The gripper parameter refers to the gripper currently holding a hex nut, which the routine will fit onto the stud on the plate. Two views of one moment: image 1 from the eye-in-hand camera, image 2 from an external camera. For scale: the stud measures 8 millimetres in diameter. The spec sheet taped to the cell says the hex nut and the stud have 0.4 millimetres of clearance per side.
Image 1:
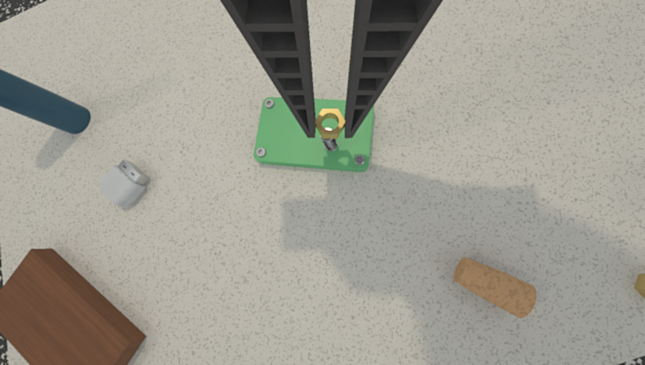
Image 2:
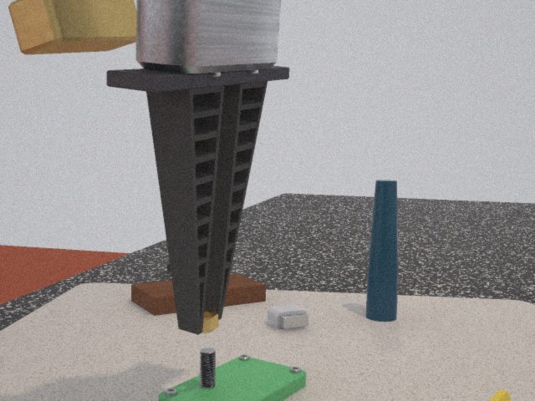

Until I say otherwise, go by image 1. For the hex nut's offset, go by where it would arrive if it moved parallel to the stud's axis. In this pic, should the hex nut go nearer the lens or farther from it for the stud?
Farther
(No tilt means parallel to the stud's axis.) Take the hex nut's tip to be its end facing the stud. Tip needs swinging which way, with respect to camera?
Toward the camera.
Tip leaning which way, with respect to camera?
Away from the camera.
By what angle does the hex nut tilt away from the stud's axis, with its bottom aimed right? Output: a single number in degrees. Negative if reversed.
-6.2
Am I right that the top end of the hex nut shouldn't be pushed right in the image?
Yes
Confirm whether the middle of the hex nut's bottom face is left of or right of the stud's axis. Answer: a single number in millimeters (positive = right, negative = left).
2.8
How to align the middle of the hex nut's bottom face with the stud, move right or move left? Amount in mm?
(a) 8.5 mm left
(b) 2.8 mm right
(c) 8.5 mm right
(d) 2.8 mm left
d
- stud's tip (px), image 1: x=326, y=134
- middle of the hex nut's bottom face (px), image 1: x=329, y=126
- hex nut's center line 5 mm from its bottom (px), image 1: x=330, y=122
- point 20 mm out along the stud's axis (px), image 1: x=321, y=118
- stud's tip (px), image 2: x=207, y=350
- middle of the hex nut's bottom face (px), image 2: x=203, y=328
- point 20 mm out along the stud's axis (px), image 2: x=208, y=310
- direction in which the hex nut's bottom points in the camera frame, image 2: [0.07, 0.98, 0.19]
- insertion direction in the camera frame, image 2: [-0.02, 1.00, 0.10]
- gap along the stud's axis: 11.7 mm
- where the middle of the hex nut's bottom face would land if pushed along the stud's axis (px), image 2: x=203, y=351
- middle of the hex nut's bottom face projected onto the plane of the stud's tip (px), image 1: x=332, y=135
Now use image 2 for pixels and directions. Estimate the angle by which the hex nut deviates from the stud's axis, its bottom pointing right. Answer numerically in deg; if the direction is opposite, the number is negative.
5.7
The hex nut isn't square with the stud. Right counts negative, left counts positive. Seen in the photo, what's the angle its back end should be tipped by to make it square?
-5.7°
